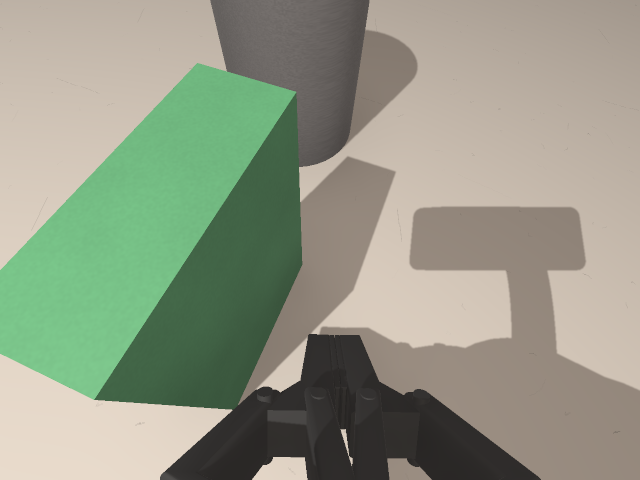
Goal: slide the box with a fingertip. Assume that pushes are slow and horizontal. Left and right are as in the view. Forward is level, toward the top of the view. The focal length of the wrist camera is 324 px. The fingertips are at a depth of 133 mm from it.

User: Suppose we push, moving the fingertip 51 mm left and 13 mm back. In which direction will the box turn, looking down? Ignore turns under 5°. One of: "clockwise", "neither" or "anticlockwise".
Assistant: clockwise
